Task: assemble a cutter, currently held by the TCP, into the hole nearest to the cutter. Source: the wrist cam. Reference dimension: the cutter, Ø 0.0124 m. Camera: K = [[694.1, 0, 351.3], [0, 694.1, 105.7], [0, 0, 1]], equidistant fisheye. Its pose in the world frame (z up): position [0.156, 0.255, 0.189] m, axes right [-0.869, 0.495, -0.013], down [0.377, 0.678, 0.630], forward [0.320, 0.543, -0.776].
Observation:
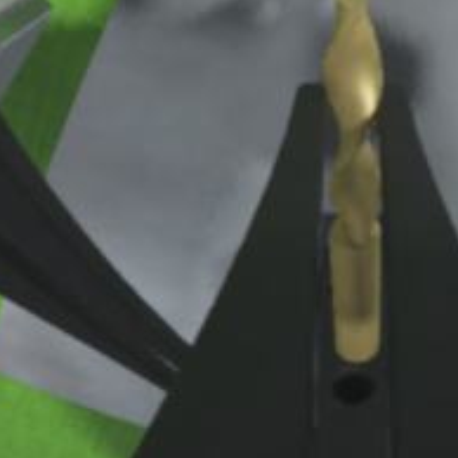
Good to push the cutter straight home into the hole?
No. Swing the cutter's rear end 4 degrees toward the camera, pivoting on its leading end. Move the cutter 1.4 mm left. Then guide it straight in.

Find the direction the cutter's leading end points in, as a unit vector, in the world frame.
[0.48, 0.88, 0.07]

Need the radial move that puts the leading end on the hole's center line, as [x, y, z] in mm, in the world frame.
[1.2, -0.7, 0.0]

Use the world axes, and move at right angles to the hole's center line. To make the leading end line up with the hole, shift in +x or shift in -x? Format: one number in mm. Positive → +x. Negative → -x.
+1.2

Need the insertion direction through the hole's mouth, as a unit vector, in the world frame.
[0.49, 0.87, 0.00]

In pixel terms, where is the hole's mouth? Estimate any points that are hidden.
[352, 385]

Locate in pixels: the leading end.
[357, 346]

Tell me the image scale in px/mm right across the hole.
3.1

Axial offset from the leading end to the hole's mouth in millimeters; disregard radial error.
24.6 mm

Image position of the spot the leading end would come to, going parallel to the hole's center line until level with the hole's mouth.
[357, 385]
